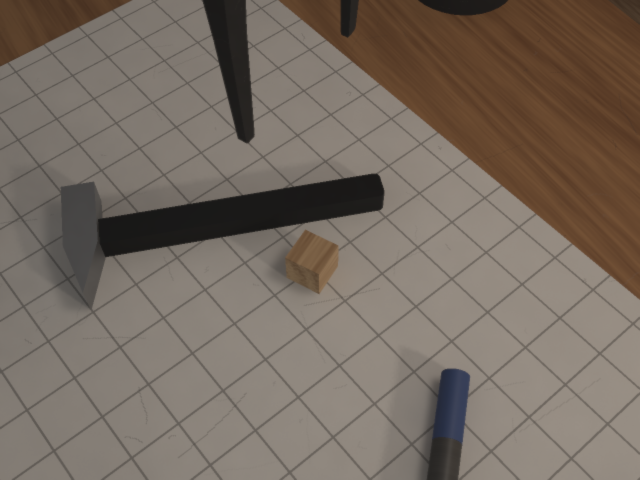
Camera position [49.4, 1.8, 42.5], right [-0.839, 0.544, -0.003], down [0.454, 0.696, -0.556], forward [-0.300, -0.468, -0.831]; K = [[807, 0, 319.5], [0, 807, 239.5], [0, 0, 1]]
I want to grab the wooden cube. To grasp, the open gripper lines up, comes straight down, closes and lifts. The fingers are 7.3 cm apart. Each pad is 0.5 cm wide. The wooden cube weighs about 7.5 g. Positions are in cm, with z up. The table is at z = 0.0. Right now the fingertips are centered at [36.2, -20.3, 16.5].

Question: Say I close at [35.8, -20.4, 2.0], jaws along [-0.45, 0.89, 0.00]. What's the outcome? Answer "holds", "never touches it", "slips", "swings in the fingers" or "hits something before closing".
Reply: holds
